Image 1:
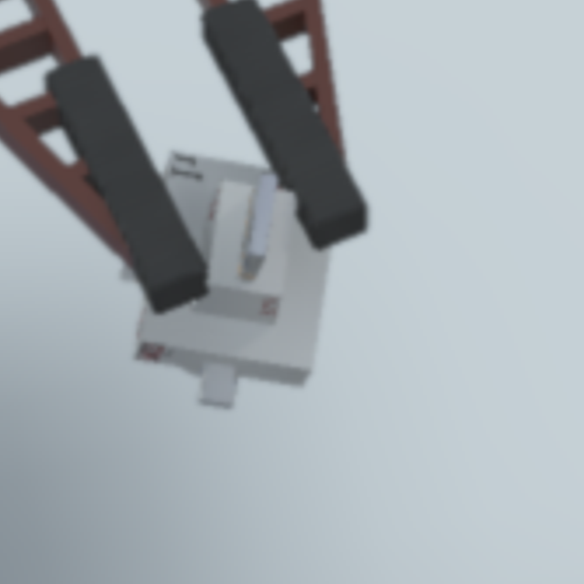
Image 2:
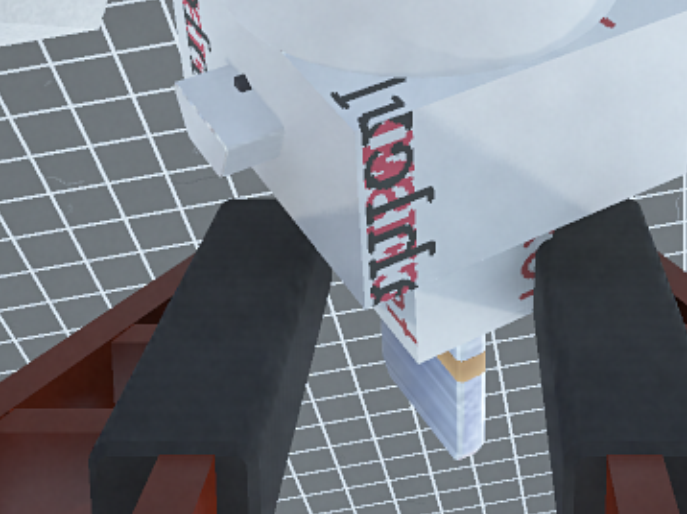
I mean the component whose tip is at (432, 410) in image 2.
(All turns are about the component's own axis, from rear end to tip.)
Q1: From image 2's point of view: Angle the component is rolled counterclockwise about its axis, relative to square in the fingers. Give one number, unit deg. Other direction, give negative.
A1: 32
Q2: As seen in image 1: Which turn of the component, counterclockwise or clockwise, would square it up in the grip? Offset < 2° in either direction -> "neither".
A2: Counterclockwise
